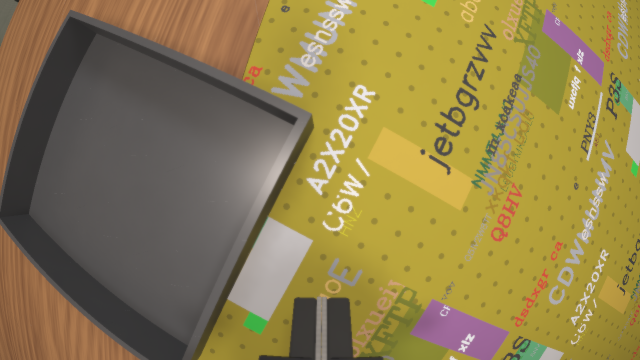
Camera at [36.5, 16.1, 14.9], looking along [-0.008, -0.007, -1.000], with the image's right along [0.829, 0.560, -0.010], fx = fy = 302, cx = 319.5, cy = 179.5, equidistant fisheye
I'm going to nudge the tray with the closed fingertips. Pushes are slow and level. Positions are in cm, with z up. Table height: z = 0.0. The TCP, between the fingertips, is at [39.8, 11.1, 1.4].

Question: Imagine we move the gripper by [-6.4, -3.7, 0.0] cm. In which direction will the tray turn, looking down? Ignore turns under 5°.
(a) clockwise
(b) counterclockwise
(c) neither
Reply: a

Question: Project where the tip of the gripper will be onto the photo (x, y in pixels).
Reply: [176, 287]

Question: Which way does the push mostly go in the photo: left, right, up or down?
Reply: left

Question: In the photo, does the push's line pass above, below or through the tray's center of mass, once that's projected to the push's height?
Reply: Below it

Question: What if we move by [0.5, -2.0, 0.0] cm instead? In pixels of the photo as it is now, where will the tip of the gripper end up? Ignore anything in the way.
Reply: [306, 341]
